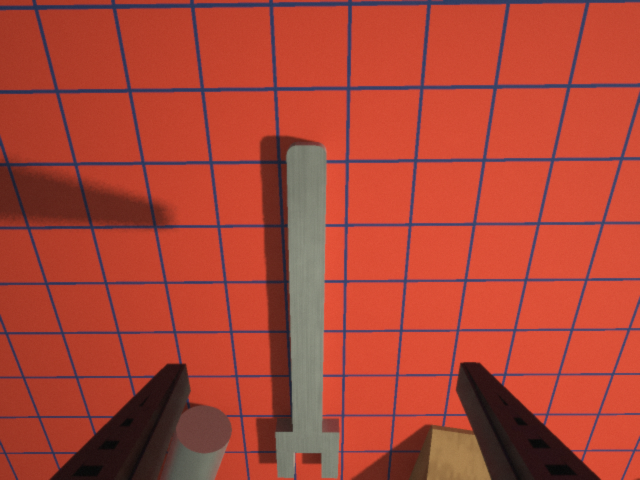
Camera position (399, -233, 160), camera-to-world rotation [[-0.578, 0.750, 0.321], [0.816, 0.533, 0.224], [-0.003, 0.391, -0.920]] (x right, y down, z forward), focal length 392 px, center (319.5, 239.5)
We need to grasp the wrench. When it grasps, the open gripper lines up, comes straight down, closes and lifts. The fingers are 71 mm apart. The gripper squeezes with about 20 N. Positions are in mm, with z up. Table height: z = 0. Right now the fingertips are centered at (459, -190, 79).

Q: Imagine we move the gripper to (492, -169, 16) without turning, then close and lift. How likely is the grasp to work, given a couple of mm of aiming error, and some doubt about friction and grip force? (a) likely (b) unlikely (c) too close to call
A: b
